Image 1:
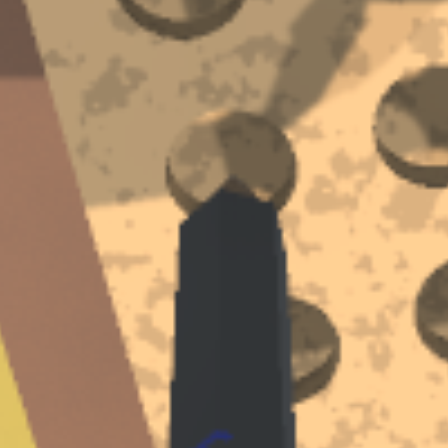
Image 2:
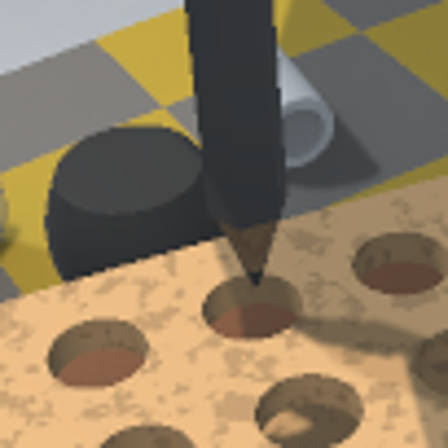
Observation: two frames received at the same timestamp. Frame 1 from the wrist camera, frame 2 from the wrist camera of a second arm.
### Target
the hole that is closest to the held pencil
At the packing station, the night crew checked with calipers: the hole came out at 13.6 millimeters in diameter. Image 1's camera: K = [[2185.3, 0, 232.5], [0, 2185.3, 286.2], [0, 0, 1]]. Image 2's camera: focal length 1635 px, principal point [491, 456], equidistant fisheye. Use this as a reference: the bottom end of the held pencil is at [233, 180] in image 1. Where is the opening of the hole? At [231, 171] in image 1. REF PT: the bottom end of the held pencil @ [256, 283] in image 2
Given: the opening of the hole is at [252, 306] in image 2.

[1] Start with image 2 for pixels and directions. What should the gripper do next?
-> It's lined up and straight, so push it straight in.
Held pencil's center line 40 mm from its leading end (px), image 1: [233, 378]
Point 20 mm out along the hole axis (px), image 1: [231, 259]
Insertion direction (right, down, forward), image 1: [0.00, -0.46, 0.89]
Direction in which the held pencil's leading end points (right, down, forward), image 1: [0.00, -0.46, 0.89]
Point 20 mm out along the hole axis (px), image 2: [239, 187]
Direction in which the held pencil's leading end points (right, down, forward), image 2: [-0.02, 0.68, 0.73]
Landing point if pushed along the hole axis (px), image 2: [258, 306]
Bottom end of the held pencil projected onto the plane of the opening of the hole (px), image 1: [233, 163]
